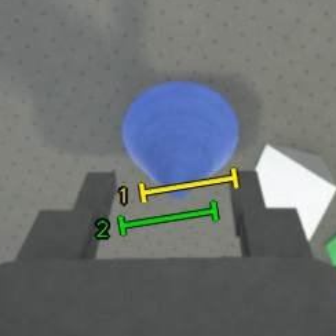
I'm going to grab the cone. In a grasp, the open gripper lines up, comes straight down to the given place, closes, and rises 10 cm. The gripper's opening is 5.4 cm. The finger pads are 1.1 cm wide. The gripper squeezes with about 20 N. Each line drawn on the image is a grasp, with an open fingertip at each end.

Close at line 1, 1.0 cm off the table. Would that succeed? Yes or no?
No
